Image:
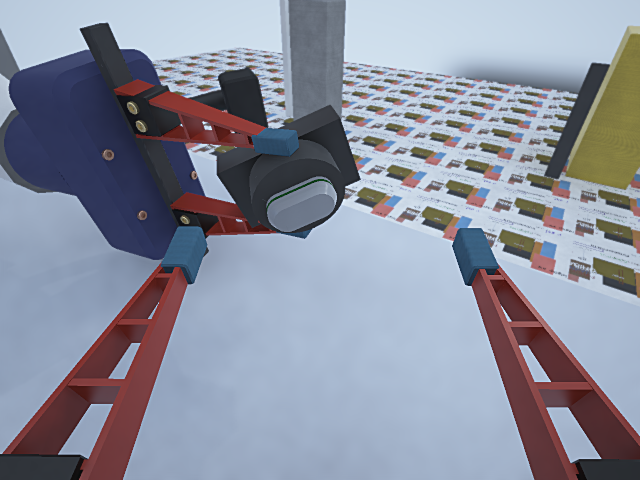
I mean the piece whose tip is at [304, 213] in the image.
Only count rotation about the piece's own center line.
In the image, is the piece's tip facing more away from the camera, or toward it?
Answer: toward
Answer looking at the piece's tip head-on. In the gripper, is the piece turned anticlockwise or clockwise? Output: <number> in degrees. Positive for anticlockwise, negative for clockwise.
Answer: 14
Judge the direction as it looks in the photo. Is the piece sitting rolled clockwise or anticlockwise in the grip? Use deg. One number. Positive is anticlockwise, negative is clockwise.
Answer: 14
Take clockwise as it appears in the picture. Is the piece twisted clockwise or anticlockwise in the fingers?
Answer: anticlockwise
